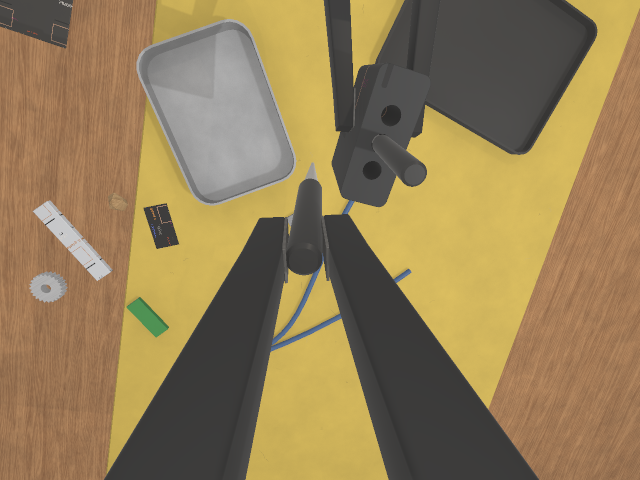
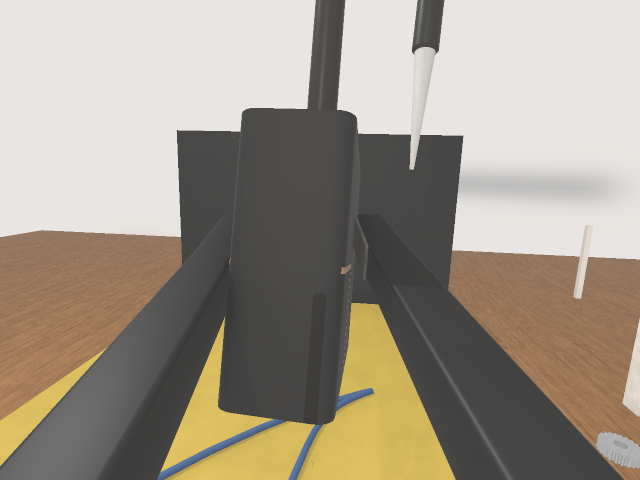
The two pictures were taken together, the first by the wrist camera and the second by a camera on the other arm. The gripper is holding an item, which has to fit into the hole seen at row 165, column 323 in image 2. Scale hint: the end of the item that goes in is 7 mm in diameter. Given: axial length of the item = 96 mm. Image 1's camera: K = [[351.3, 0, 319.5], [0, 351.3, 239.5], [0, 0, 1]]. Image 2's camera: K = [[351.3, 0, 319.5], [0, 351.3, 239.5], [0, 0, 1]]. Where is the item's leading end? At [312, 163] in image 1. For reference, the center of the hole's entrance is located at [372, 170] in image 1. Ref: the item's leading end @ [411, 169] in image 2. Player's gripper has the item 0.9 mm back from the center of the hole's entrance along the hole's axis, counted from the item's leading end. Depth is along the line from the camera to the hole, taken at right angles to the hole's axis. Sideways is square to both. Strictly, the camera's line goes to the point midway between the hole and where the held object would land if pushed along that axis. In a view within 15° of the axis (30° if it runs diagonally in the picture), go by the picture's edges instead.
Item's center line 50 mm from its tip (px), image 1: [309, 197]
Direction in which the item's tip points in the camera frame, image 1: [0.00, -0.44, 0.90]
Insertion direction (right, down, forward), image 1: [-0.04, -0.43, 0.90]
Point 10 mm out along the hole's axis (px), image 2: [326, 135]
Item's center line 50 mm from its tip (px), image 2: [427, 26]
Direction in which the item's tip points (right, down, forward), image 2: [-0.12, 0.99, -0.04]
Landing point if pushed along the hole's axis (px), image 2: [411, 172]
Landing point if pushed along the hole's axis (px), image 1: [312, 163]
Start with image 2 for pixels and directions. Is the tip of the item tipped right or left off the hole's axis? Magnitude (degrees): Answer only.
Left, 3°
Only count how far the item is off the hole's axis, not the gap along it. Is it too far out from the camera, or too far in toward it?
Too far out from the camera, 3.9 mm.
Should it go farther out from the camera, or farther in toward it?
Farther in toward the camera, 3.9 mm.
